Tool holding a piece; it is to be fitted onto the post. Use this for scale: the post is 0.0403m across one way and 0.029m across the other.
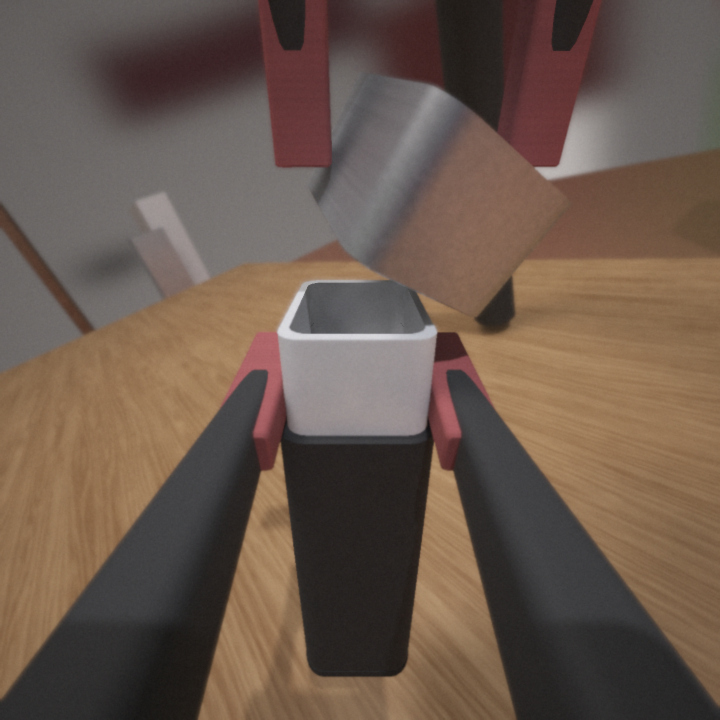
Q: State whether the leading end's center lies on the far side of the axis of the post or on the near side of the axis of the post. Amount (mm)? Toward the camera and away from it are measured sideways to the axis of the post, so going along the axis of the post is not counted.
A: far side, 4.3 mm

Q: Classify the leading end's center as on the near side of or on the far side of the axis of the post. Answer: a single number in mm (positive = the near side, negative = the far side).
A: -4.3

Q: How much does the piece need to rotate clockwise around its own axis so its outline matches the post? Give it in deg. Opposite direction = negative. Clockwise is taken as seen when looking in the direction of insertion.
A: 19

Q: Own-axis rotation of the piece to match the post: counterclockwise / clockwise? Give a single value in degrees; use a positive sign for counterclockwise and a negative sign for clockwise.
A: -19

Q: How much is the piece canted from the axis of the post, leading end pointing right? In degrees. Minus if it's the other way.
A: -30

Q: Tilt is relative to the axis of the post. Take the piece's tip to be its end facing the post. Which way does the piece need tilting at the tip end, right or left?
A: Right

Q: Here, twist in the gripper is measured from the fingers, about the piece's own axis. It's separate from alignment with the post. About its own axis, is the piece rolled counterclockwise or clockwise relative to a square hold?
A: counterclockwise

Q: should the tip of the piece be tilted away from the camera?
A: no

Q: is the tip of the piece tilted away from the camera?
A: yes

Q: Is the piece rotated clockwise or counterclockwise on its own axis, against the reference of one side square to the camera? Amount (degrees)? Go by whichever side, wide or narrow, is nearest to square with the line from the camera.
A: counterclockwise, 29 degrees

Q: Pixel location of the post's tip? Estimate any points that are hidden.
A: (357, 303)

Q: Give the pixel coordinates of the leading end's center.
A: (386, 245)

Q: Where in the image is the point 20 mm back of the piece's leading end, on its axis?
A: (442, 154)

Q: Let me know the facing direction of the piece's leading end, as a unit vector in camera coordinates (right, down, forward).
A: [-0.50, 0.73, 0.46]

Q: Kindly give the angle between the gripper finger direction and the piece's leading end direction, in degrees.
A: 30 degrees

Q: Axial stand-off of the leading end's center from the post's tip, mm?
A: 11.6 mm

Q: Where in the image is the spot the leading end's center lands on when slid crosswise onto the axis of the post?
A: (357, 249)

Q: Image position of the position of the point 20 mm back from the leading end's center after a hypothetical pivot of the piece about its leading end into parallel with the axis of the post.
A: (389, 138)

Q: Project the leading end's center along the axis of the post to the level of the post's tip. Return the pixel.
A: (384, 297)
